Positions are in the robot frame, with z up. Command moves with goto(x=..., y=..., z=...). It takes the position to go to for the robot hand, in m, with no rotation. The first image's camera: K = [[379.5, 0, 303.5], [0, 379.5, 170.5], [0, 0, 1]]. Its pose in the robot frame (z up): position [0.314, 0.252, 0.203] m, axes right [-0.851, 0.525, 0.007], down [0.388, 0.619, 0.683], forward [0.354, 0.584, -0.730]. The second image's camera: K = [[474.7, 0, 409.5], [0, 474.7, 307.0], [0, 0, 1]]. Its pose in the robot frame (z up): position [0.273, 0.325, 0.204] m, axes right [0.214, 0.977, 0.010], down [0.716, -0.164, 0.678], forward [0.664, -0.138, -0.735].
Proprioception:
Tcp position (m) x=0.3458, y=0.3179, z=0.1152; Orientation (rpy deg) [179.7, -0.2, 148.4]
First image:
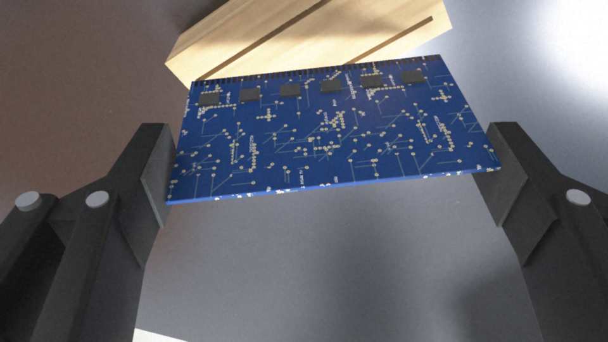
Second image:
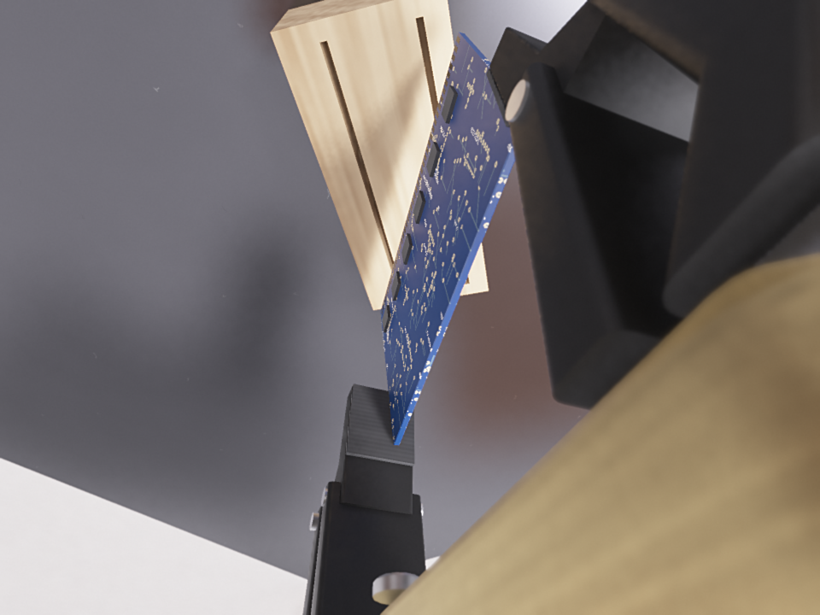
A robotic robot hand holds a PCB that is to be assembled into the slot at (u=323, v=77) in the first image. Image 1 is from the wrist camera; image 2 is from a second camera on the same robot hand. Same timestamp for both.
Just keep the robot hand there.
goto(x=0.3458, y=0.3179, z=0.1152)
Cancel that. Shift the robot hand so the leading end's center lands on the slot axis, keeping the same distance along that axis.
goto(x=0.3476, y=0.3288, z=0.1152)
